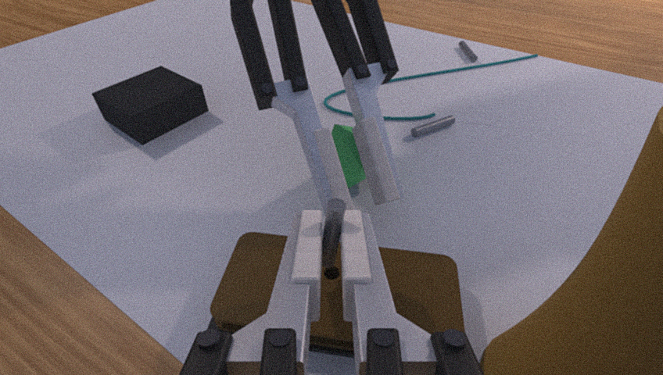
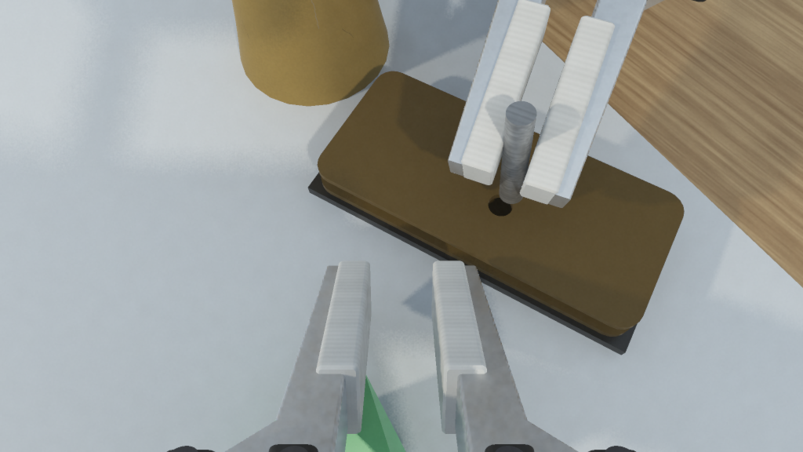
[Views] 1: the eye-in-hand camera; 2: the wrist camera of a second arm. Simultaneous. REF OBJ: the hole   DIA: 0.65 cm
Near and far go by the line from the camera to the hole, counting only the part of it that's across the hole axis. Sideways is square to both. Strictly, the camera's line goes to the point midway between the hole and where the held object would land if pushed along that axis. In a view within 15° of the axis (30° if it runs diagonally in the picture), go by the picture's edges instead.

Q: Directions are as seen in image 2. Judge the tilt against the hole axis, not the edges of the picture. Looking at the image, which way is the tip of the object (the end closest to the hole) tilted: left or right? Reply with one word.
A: right
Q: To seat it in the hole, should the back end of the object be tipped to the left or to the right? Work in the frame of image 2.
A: right
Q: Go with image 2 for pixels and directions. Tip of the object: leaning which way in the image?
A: Right
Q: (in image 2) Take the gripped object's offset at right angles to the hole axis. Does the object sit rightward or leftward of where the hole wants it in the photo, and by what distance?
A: Rightward, 2 mm
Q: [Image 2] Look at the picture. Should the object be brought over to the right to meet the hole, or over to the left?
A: left
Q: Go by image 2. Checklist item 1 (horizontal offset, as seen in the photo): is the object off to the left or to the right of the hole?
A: Right
